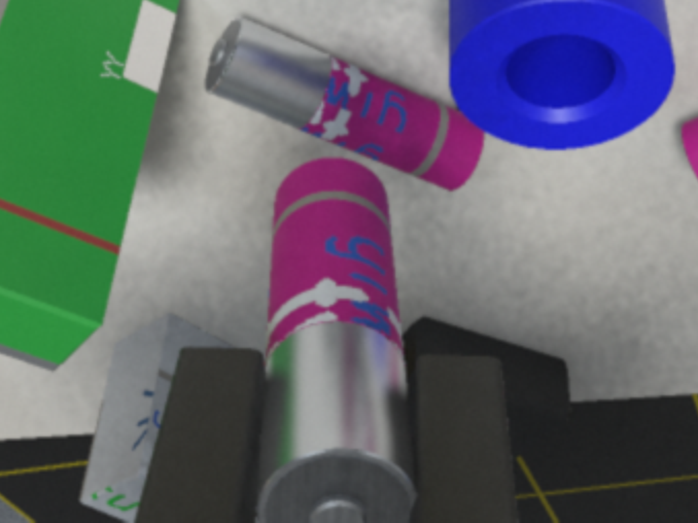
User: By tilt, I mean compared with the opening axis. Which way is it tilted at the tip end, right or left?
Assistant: left
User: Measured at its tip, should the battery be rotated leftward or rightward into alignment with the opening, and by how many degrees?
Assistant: Rightward, 6°
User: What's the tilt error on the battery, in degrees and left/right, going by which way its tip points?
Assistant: 6° left
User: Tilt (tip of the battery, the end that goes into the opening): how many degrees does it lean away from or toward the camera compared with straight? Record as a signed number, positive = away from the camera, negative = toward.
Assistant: 20°
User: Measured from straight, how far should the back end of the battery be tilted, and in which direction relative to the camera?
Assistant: 20°, away from the camera
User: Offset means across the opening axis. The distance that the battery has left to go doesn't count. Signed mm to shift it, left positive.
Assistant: -29.9 mm
